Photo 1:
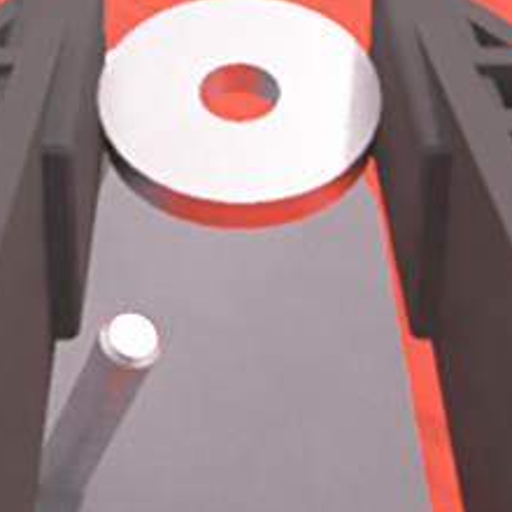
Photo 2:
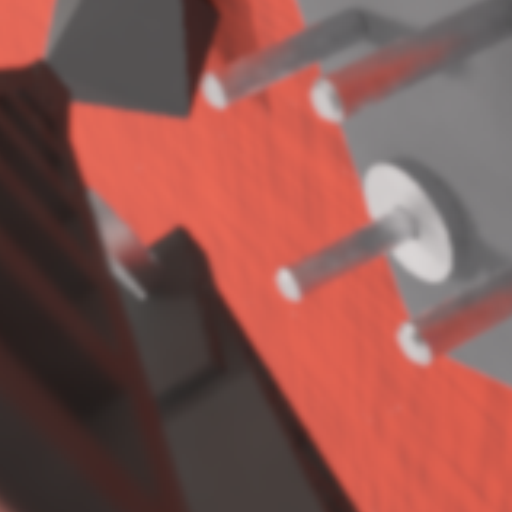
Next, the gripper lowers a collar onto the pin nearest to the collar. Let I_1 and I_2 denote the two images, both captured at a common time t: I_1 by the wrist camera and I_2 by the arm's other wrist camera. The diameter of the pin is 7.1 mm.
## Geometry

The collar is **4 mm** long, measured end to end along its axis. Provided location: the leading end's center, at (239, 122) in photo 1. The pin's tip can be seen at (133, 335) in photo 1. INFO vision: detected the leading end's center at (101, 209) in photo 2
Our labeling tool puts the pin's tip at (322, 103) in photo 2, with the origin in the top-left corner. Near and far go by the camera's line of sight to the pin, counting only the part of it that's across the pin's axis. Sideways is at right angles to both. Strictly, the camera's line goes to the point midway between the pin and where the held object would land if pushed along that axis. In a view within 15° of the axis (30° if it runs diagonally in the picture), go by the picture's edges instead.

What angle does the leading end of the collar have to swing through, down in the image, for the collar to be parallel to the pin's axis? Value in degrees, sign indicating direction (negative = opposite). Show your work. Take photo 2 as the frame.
Leading end at (101, 209)
10 mm back along its center line: (49, 257)
If it were straight, that would be at (38, 240)
The difference has a component of 20.9 px down in the image
At about 7.18 px/mm, that's 20.9 / 7.18 = 2.9 mm
Its back end leans asin(2.9 / 10) = 17° that way, so its leading end points up in the image
Answer: +17
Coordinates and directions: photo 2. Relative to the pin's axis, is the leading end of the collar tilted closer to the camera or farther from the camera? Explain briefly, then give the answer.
If it were straight, the collar would be seen about 78° from end-on
It's seen about 85° from end-on
Its back end leans 85 - 78 = 7° farther from the camera, so its leading end points closer to the camera
Answer: closer
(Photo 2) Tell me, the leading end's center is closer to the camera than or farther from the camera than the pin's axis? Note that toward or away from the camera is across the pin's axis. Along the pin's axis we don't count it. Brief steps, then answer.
Photo 2: leading end at (101, 209), pin at (322, 103)
Photo 1: leading end at (239, 122), pin at (133, 335)
Let g be the gap along the axis, d the offset away from photo 2's camera, and s the offset downward in photo 2
s ≈ -0.3 mm
In photo 2 it looks 33.1 mm out along the axis: 0.9 g + 0.43 d = 33.1
In photo 1 it looks -0.3 mm across the axis (right is positive): -0.64 d - 0.77 s = -0.3
Solving: g = 36.4 mm, d = 0.8 mm
Answer: farther
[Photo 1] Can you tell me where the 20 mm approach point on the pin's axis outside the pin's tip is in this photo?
(187, 230)
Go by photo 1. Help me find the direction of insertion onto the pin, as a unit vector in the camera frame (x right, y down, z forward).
[-0.31, 0.67, 0.68]
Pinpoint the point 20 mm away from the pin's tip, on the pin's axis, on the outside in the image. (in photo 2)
(204, 161)
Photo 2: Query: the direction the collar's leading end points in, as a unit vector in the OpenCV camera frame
[0.73, -0.68, 0.07]
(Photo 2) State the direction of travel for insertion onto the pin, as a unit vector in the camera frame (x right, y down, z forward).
[0.89, -0.43, 0.17]
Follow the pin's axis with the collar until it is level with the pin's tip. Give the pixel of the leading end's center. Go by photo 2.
(319, 102)
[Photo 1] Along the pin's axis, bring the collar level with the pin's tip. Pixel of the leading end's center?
(133, 328)
